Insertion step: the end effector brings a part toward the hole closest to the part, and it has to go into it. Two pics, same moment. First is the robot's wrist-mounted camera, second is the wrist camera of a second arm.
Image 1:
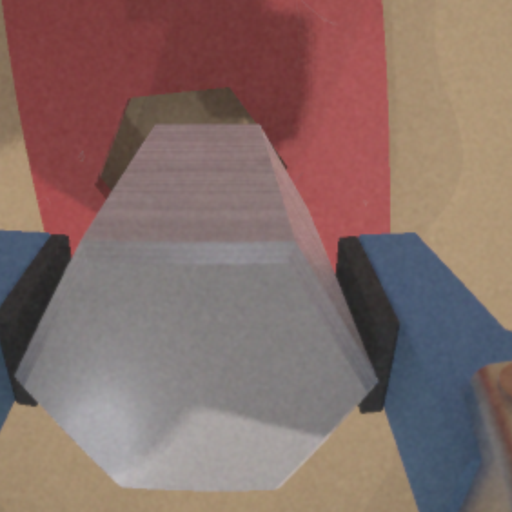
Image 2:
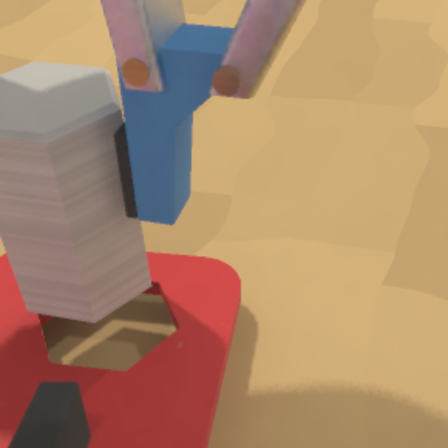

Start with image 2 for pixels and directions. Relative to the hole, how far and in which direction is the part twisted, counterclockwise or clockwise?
It's twisted 6° clockwise.

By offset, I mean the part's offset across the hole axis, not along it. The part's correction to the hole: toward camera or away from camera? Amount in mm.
Toward camera, 3 mm.

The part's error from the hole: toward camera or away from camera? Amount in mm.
Away from camera, 3 mm.

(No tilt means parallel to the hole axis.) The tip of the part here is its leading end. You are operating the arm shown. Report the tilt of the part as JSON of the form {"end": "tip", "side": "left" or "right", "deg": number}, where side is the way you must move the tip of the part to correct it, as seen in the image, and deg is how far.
{"end": "tip", "side": "left", "deg": 2}

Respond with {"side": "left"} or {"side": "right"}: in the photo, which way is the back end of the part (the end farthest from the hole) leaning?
{"side": "left"}

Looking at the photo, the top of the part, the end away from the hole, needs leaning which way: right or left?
right

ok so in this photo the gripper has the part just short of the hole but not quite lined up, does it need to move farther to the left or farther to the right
farther to the right

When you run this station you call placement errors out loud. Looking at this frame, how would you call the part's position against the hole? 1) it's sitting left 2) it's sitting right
1
